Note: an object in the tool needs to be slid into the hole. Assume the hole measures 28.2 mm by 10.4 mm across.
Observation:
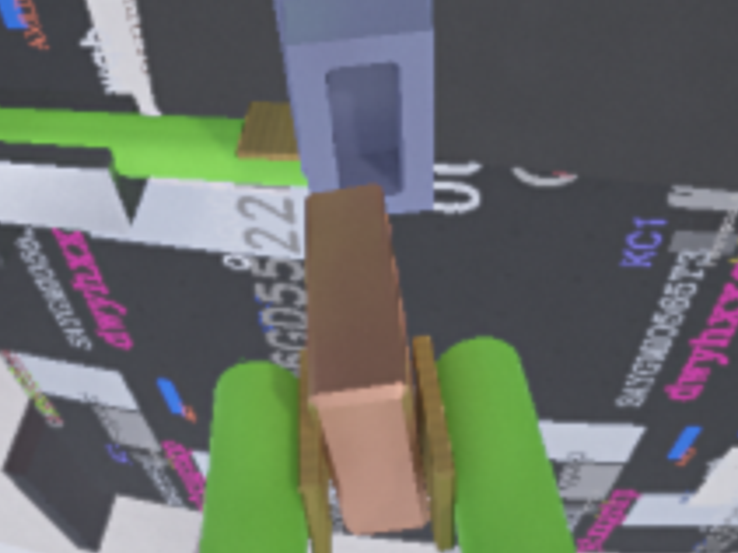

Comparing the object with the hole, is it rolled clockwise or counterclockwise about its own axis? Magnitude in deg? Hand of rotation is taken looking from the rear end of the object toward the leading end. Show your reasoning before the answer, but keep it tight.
Across its leading end, its midline runs from [328, 269] to [387, 260]
Matched to the hole, that would run from [328, 268] to [387, 262]
So it's rolled about 4° counterclockwise
=> 4 deg counterclockwise

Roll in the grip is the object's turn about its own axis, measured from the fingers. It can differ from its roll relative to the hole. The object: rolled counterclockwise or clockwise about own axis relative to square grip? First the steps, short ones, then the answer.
Across its leading end, its midline runs from [328, 269] to [387, 260]
Square in the fingers, that would run from [328, 268] to [387, 262]
So it's rolled about 4° counterclockwise
=> Counterclockwise

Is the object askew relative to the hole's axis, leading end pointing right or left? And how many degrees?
0 deg

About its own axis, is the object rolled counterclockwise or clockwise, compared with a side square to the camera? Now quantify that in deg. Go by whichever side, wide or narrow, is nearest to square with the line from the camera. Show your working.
Across its leading end, its midline runs from [328, 269] to [387, 260]
Square to the camera, that would run from [328, 268] to [387, 262]
So it's rolled about 5° counterclockwise
=> 5 deg counterclockwise

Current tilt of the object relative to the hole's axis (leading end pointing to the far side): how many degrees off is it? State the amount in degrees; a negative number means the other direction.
11

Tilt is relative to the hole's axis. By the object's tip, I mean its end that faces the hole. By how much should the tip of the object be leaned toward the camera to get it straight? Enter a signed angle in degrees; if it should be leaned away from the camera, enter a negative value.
11°

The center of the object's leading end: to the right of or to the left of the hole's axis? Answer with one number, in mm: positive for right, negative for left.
-3.4

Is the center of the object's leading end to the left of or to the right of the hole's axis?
Left

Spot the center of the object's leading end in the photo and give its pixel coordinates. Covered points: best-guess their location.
[357, 265]

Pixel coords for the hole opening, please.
[367, 136]

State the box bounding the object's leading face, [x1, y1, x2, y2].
[310, 184, 398, 333]

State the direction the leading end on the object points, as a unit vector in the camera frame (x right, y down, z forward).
[0.00, -0.53, 0.85]

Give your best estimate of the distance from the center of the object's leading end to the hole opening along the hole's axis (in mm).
23.0

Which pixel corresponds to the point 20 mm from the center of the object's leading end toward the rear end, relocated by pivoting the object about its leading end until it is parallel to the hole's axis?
[371, 402]

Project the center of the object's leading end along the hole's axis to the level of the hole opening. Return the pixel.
[344, 138]
